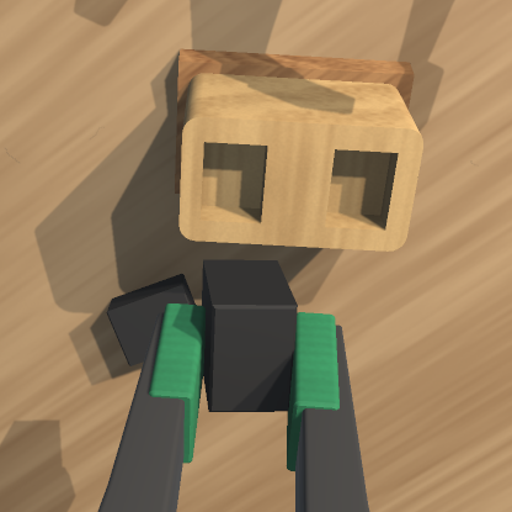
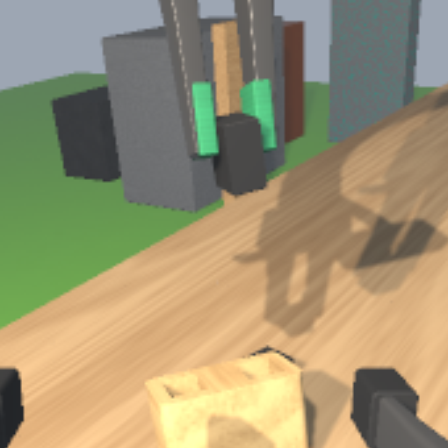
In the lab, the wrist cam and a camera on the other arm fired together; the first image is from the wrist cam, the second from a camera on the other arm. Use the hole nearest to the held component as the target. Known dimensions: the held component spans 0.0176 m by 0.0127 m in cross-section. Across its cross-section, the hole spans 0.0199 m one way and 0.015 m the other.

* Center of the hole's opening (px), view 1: x=233, y=183
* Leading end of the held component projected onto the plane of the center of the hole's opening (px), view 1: x=235, y=163
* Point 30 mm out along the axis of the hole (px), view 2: x=250, y=293
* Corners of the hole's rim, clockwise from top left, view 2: x=233, y=364, x=268, y=356, x=286, y=370, x=250, y=379
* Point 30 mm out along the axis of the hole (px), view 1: x=233, y=238
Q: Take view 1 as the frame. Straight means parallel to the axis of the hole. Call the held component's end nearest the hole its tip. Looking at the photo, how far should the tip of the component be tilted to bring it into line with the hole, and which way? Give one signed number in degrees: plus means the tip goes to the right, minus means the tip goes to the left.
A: 5°
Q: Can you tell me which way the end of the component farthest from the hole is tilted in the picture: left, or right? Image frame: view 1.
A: Right
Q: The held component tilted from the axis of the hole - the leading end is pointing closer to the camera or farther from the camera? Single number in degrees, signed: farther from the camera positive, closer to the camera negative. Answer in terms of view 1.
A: 9
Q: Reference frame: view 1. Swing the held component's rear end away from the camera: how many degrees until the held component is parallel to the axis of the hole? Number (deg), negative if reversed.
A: 9
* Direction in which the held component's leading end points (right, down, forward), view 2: [0.14, 0.84, 0.53]
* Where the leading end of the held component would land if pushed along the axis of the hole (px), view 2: x=263, y=371
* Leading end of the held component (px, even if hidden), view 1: x=237, y=307
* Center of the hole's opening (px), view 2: x=259, y=367
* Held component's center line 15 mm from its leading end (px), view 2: x=235, y=143
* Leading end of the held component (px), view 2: x=241, y=187
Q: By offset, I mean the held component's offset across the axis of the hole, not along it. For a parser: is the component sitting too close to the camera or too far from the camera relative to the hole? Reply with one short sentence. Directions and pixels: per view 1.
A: It is too close to the camera.
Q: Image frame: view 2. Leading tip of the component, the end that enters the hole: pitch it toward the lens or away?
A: Toward the lens
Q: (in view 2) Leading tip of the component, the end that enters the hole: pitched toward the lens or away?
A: Away
